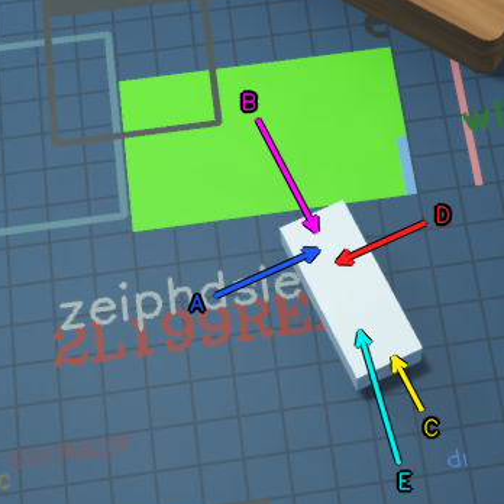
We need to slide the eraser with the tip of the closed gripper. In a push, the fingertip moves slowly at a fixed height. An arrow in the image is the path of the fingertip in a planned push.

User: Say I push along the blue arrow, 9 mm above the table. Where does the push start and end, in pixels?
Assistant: From (216, 295) to (316, 250)

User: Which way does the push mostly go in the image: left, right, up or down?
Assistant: right

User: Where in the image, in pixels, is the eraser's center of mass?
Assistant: (349, 294)

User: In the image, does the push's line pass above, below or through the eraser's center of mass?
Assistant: Above it

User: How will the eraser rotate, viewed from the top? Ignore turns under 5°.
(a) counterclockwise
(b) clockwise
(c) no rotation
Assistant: b
